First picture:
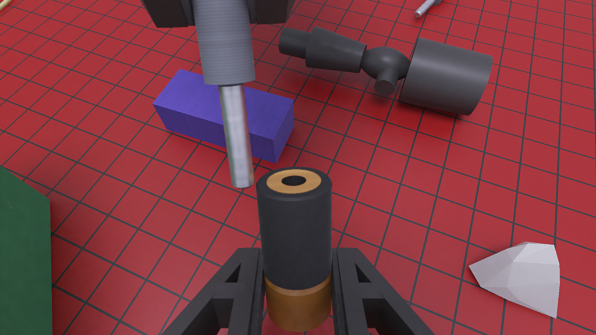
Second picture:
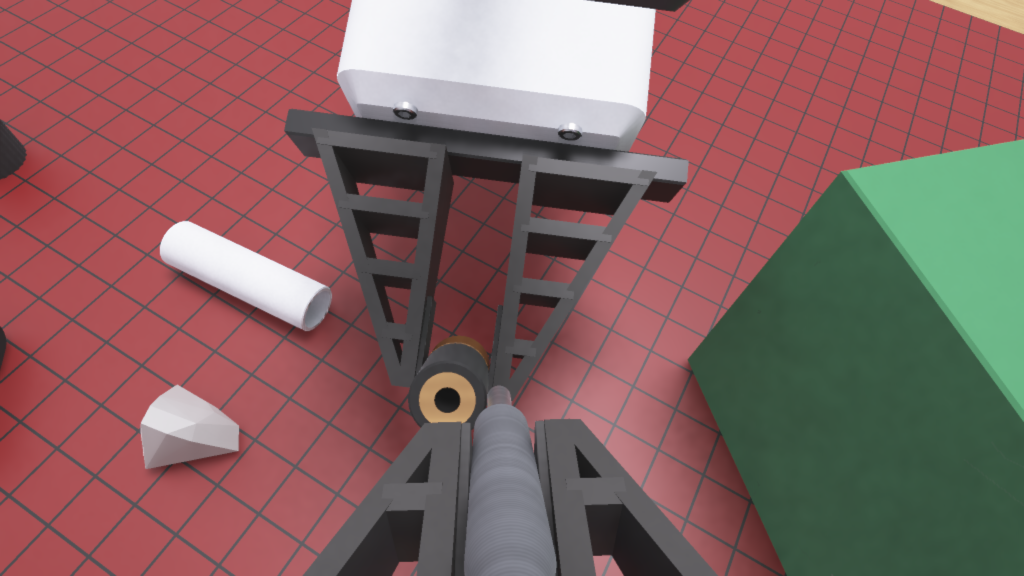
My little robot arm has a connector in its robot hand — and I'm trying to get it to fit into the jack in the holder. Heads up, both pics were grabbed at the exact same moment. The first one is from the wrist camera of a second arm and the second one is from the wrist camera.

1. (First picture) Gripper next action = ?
Move the connector 9 mm right and 1 mm away from the camera. Then push it straight in.
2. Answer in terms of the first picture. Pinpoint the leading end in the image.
(243, 185)
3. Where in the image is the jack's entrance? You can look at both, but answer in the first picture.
(293, 180)
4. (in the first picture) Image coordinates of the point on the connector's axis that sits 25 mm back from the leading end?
(224, 32)
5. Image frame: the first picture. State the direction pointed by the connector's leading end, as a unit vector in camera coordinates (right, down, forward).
[0.05, 0.92, 0.38]
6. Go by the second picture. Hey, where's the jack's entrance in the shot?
(447, 400)
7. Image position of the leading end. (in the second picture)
(498, 396)
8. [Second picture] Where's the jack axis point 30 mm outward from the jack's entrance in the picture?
(425, 463)
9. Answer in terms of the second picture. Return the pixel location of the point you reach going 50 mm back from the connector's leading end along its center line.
(509, 551)
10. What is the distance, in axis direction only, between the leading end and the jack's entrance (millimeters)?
0 mm
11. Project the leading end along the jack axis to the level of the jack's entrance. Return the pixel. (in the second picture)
(498, 395)
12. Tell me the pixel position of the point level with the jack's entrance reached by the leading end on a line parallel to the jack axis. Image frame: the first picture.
(243, 186)
